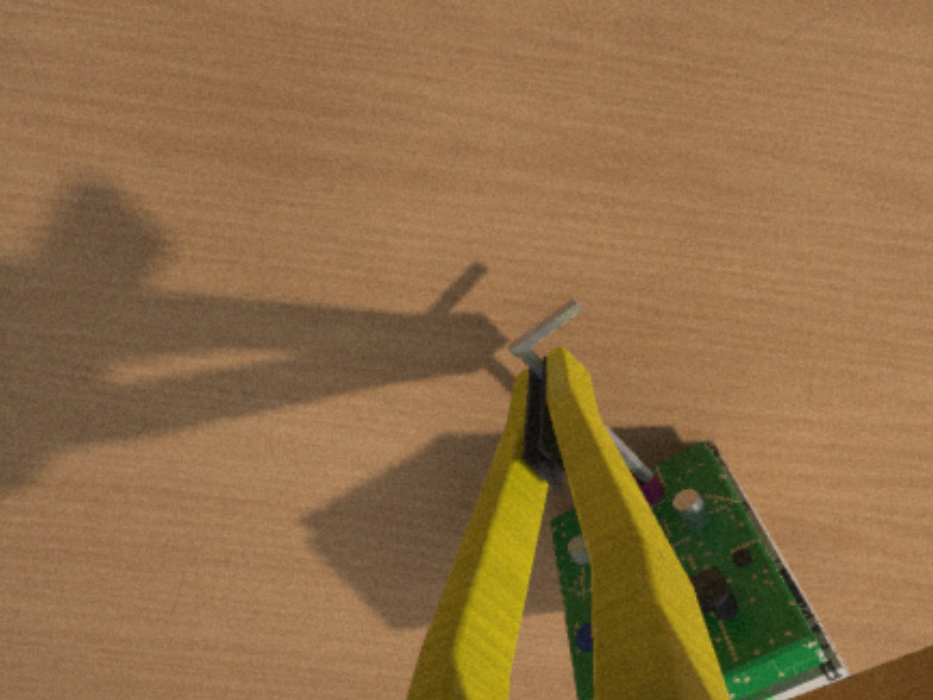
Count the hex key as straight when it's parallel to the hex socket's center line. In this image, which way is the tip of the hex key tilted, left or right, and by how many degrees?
Right, 8.7 degrees
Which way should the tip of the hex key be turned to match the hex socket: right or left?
Left
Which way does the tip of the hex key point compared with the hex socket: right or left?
Right
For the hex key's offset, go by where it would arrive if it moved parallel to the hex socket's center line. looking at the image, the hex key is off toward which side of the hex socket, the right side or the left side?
the right side
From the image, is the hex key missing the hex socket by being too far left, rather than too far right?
No
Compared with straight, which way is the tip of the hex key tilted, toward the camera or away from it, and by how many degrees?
Toward the camera, 1.8°
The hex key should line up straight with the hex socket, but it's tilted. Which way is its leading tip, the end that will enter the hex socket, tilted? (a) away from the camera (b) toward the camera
b
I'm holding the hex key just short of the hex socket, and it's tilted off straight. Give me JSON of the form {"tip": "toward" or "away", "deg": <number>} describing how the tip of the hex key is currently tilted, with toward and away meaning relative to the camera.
{"tip": "toward", "deg": 1.8}
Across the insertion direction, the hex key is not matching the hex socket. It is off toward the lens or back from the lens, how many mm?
Toward the lens, 3.3 mm.
